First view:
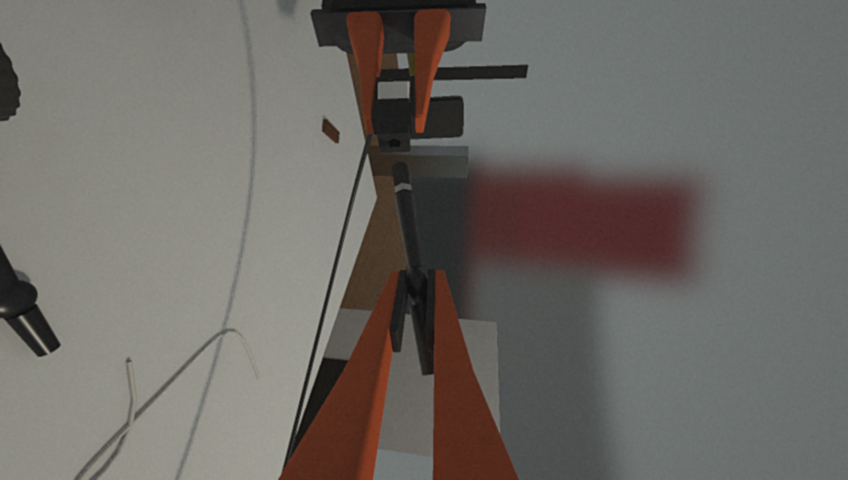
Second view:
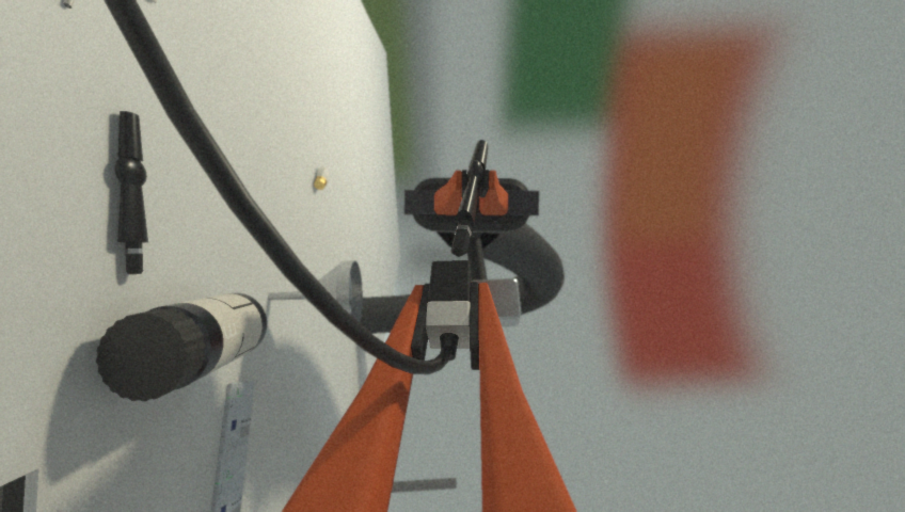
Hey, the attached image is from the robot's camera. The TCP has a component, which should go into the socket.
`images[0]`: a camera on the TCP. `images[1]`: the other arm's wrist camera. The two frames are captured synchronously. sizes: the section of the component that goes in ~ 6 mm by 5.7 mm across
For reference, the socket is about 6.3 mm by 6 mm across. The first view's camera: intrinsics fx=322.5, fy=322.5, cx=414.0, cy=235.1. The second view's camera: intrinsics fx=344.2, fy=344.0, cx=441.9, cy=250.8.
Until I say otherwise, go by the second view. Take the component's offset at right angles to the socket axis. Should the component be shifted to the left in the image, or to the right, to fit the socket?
It should be shifted to the left.
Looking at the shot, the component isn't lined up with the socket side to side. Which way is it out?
Right
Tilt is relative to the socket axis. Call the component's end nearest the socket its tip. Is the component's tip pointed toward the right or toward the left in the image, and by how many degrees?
Toward the left, 8°
